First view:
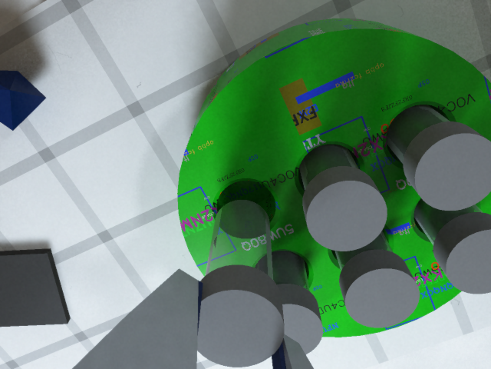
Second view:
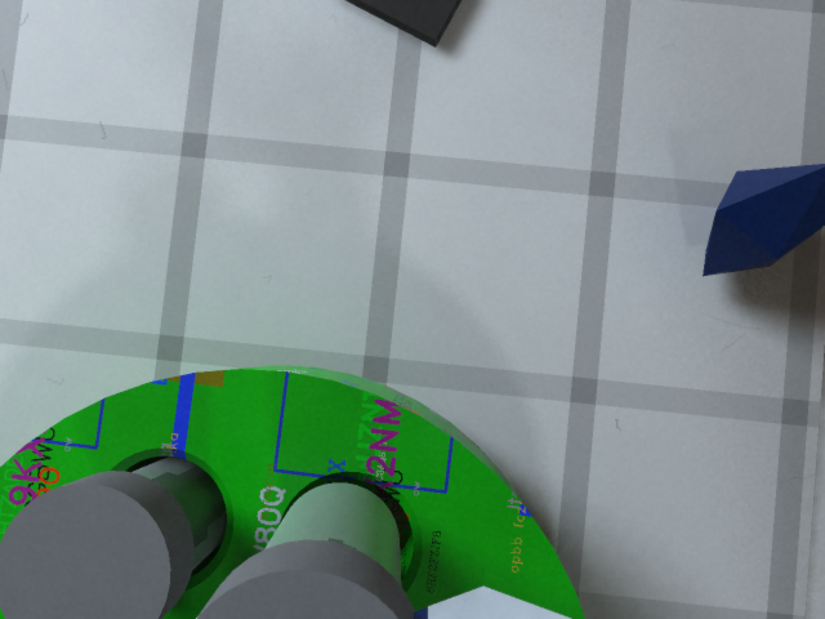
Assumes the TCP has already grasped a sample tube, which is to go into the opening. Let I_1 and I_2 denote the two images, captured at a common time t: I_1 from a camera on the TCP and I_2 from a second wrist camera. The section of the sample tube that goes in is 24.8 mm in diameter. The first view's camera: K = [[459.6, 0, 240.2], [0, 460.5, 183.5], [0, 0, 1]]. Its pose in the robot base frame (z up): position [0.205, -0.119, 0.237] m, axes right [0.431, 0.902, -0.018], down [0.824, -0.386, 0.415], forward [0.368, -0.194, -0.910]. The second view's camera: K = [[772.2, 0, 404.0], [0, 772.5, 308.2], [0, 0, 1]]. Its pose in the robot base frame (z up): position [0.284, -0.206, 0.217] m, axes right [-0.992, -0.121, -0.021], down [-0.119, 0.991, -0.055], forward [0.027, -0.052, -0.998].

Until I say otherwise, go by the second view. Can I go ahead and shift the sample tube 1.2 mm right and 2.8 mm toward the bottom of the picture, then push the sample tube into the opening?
Not yet. Swing the sample tube's tail end 2° left, pivoting on its tip. Then make that move, and push it straight in.
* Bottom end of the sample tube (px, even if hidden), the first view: (242, 223)
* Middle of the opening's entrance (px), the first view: (246, 209)
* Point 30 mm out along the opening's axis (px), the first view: (245, 243)
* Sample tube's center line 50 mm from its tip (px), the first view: (238, 289)
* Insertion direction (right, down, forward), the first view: [0.02, -0.42, 0.91]
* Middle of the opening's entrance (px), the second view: (349, 545)
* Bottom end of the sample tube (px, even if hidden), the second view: (339, 542)
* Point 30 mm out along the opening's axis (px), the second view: (333, 587)
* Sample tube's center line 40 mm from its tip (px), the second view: (321, 609)
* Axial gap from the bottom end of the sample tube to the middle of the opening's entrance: 9.0 mm
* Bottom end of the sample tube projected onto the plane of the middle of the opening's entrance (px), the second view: (343, 532)
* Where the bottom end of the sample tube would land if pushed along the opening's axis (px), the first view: (242, 214)
